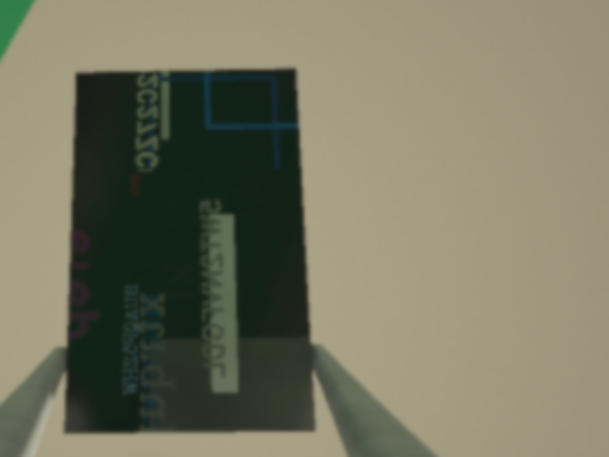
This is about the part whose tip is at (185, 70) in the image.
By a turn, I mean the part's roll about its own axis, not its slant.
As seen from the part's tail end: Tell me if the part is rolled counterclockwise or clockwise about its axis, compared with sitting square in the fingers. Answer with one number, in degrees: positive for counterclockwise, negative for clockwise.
1
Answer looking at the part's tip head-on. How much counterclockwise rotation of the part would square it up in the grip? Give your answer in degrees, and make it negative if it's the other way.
1
